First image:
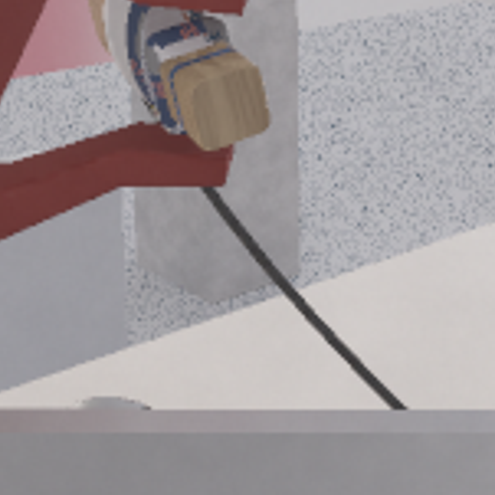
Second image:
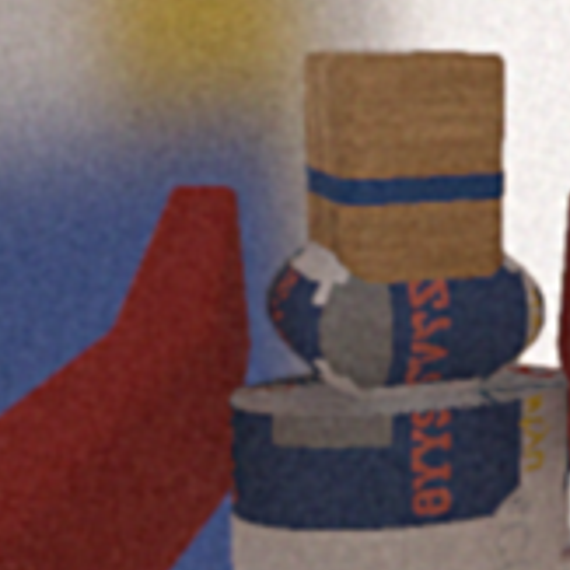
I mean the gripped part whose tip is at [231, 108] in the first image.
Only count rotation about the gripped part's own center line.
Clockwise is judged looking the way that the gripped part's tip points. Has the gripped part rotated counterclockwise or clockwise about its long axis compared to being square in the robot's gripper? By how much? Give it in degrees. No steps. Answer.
Clockwise, 18 degrees
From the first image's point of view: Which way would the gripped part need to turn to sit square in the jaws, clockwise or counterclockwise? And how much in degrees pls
Clockwise, 18 degrees
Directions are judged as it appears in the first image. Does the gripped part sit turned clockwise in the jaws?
No
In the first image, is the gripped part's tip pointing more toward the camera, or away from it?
Toward
